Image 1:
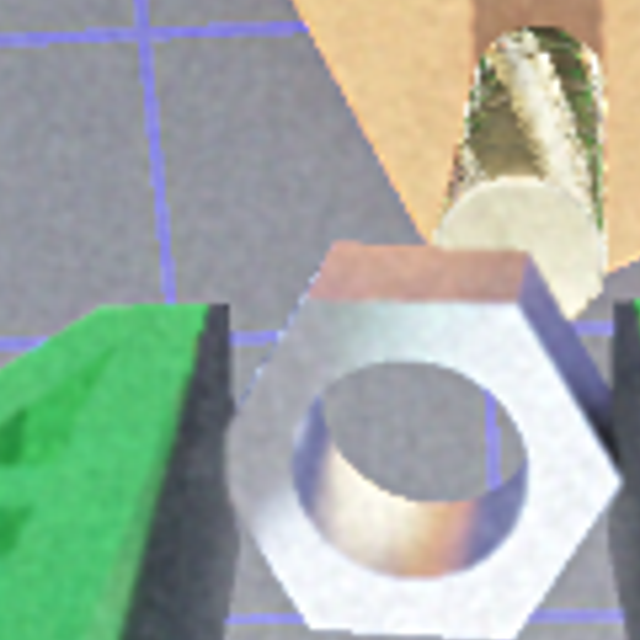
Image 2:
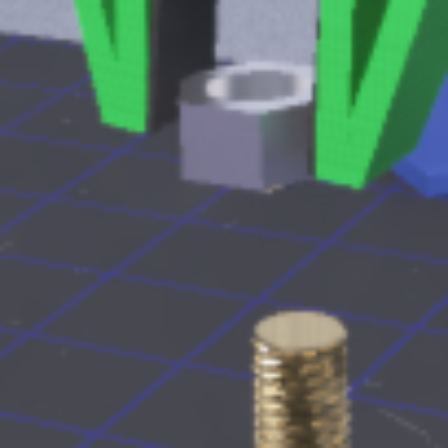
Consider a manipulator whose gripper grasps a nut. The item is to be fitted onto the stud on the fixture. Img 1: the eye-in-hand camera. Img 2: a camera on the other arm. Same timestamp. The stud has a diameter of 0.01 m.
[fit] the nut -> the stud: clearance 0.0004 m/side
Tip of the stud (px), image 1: (518, 260)
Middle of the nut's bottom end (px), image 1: (431, 402)
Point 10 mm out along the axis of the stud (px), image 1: (510, 322)
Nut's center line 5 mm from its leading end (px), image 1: (419, 442)
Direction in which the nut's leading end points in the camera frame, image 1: [0.14, -0.29, 0.95]
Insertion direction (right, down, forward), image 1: [0.10, -0.30, 0.95]
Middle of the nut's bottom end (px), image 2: (261, 164)
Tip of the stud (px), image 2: (299, 329)
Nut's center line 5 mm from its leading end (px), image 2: (258, 118)
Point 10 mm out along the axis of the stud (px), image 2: (297, 240)
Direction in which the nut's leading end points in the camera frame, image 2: [0.08, 0.96, 0.27]
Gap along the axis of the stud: 18 mm
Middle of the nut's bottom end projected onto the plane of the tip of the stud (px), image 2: (265, 326)
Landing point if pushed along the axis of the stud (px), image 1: (456, 277)

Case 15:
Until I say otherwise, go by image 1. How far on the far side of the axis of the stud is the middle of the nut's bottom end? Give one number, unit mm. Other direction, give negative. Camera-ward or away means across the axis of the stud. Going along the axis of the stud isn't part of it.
2

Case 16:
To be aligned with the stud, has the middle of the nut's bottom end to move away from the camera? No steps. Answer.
No

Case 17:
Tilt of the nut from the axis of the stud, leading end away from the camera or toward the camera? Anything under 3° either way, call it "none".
none

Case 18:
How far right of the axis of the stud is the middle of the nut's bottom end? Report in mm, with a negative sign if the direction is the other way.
-3

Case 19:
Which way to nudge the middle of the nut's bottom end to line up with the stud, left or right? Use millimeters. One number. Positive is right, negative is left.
3
